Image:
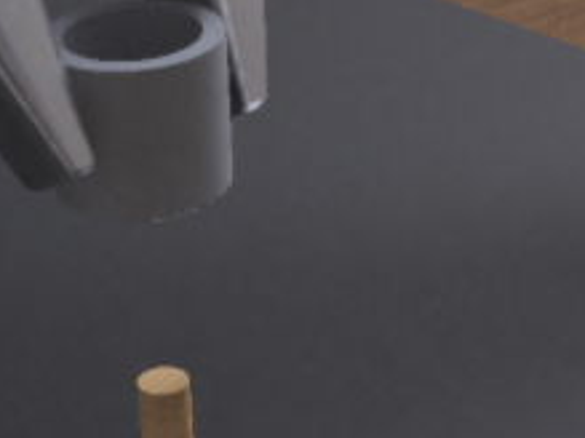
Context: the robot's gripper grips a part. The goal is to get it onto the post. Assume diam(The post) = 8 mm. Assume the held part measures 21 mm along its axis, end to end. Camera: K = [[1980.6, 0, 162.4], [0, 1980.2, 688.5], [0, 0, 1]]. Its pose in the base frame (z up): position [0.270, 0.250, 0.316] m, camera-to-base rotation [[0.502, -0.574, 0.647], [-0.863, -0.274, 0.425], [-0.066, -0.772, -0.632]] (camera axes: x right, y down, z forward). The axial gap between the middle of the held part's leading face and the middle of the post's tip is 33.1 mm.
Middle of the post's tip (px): (163, 380)
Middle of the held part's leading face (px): (143, 182)
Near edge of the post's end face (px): (164, 394)
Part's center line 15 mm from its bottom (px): (135, 80)
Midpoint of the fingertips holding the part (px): (150, 149)
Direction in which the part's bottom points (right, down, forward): [0.07, 0.77, 0.63]
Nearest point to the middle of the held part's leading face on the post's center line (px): (147, 178)
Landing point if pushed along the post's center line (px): (159, 384)
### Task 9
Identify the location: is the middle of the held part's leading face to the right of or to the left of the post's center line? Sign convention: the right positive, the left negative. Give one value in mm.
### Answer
-0.6
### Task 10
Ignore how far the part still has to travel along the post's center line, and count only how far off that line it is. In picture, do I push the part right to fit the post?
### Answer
Yes
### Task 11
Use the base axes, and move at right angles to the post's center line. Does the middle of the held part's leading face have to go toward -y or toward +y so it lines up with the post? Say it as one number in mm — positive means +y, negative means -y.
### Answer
0.1
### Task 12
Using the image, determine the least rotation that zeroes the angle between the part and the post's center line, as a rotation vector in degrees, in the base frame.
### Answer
[0, 0, 0]
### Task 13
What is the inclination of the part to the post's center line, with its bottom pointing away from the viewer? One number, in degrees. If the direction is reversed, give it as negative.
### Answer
0
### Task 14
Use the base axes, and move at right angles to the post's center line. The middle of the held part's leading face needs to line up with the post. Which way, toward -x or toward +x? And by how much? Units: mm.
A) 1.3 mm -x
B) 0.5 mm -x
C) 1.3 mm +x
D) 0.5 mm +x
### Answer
C
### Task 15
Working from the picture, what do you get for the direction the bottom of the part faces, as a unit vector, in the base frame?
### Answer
[0.00, 0.00, -1.00]
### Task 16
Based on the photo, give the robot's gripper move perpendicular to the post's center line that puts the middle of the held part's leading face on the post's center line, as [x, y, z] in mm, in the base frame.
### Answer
[1.3, 0.1, 0.0]
